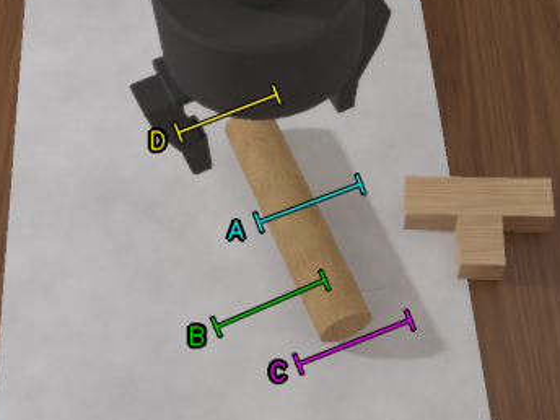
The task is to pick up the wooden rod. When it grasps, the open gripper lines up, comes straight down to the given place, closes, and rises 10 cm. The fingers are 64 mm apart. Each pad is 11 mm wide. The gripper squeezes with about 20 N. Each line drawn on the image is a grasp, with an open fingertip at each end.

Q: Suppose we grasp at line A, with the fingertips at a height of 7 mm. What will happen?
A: It's held firmly, and lifts cleanly.
